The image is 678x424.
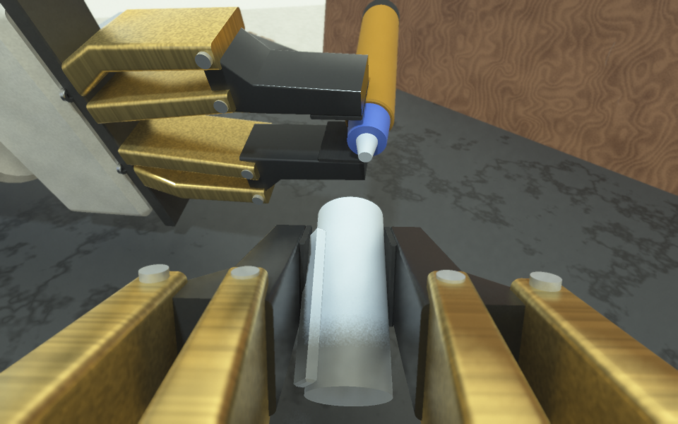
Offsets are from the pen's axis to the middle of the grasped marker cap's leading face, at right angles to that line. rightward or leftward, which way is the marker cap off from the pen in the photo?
leftward

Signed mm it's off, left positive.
2.2 mm

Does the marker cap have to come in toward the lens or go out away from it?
in

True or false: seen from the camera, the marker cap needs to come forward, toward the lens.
True

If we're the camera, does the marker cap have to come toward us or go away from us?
toward us

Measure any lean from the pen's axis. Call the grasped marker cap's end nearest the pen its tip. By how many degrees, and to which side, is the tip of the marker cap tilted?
5° to the left

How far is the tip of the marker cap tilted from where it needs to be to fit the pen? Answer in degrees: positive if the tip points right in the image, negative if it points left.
-5°
